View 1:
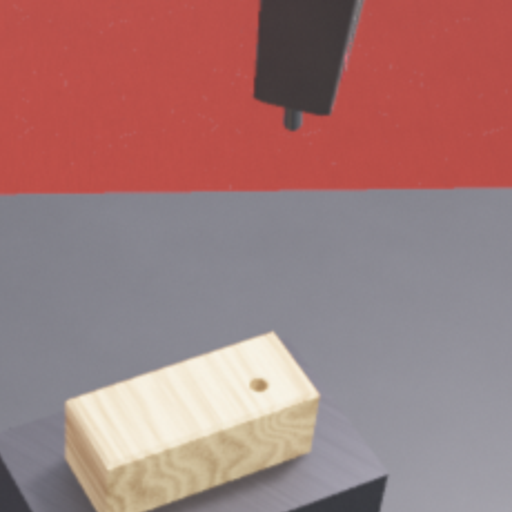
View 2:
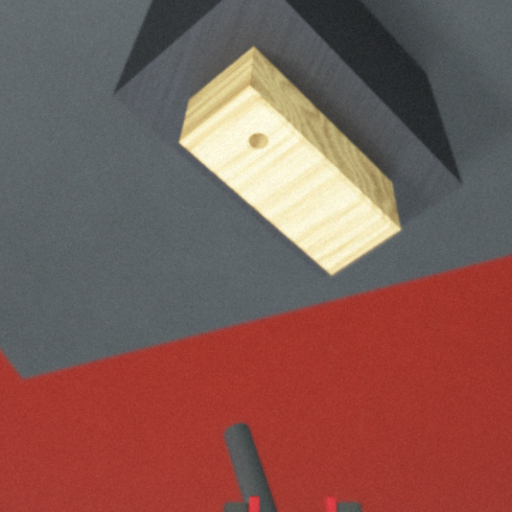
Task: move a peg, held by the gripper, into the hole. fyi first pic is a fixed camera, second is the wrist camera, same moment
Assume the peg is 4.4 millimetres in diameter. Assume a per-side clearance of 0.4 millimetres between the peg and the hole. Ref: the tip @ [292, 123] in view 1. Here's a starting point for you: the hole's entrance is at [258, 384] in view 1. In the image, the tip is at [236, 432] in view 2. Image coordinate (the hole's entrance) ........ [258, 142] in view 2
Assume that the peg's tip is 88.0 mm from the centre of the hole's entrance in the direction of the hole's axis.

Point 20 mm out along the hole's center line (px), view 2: [255, 187]
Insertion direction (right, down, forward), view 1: [-0.04, 0.65, 0.76]
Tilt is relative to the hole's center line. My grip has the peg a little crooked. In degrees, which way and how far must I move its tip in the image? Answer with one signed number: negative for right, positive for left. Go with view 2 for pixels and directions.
-19°
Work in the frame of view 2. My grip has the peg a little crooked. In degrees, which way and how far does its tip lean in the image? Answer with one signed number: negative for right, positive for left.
19°
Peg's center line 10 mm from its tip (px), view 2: [253, 485]
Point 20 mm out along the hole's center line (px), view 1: [265, 331]
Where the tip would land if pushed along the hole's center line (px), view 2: [257, 142]
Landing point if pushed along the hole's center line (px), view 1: [258, 383]
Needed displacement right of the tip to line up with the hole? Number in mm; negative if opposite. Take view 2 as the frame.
0.1
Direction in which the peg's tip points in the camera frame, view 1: [0.06, 0.38, 0.92]
